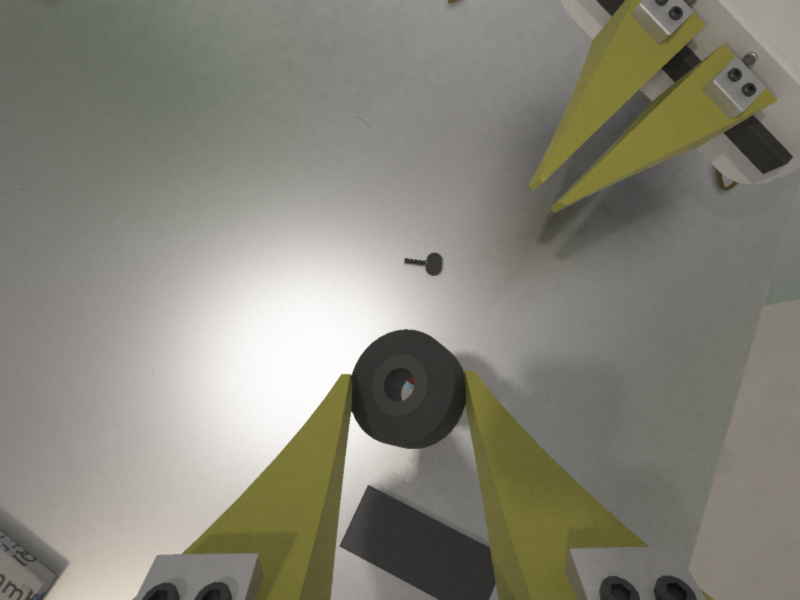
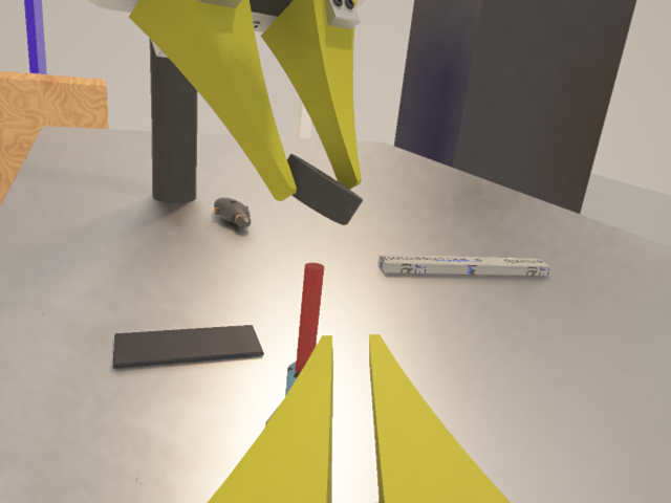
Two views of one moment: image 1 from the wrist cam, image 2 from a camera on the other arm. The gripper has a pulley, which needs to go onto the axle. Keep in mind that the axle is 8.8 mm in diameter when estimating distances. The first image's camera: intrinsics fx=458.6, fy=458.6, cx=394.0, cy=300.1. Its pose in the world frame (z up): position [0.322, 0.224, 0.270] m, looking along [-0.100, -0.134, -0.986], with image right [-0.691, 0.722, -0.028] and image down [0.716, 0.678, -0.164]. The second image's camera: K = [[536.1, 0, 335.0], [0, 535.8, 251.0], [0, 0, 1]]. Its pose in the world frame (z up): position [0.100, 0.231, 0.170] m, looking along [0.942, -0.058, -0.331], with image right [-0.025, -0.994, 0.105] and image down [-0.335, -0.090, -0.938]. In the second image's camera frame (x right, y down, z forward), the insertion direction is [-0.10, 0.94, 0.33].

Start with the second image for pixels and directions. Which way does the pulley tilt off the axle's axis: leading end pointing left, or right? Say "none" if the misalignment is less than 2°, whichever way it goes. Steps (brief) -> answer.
Leading end at [310, 203]
10 mm back along its center line: [323, 183]
If it were straight, that would be at [312, 180]
The difference has a component of 10.6 px right
At about 2.35 px/mm, that's 10.6 / 2.35 = 4.5 mm
Its tail end leans asin(4.5 / 10) = 27° that way, so its leading end points left
=> Left

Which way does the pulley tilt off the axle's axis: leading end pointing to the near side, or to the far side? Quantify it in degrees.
Near side, 8°

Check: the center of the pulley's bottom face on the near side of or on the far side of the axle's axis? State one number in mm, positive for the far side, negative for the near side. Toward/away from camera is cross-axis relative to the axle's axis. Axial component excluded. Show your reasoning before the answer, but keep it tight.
Leading end at [310, 203], axle at [314, 266]
Gap along the axis ≈ 26.8 mm
Pushed straight on, it lands at [305, 261]
Its miss has a component of 4.0 px to the far side
Scale that way ≈ 0.81 px/mm
Offset = 4.0 / 0.81 = 4.9 mm
=> +4.9
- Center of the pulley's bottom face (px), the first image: [415, 392]
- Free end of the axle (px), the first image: [415, 373]
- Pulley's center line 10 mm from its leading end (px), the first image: [403, 386]
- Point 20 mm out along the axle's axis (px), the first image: [416, 373]
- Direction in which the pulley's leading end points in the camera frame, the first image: [0.43, 0.37, 0.82]
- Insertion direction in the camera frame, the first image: [0.03, 0.16, 0.99]
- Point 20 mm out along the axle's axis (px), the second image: [318, 222]
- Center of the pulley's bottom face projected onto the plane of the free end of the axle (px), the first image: [414, 390]

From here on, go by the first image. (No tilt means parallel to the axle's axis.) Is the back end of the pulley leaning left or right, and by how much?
Left, 24°

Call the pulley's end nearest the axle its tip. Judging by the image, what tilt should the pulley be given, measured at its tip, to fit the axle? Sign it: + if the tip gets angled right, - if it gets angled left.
-24°
